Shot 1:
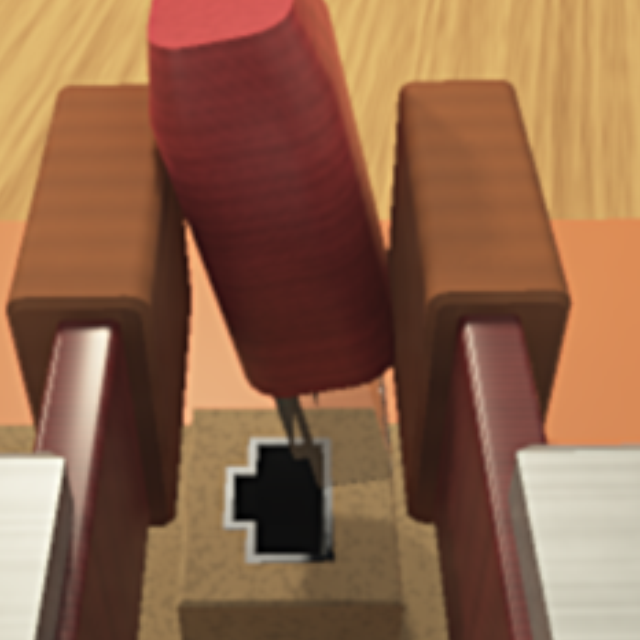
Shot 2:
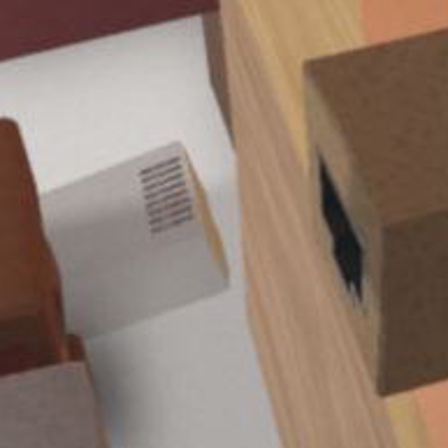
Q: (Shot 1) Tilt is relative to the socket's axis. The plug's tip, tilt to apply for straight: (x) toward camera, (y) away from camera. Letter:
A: y

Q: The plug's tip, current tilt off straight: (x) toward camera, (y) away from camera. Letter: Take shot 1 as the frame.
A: x

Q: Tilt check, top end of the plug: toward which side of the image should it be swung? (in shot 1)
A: Right

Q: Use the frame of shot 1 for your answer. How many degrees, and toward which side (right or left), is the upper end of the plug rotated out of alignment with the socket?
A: 13° to the left

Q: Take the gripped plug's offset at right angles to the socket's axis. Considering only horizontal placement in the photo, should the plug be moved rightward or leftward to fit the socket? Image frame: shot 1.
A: It should be moved leftward.

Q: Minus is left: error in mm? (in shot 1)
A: 5.8 mm
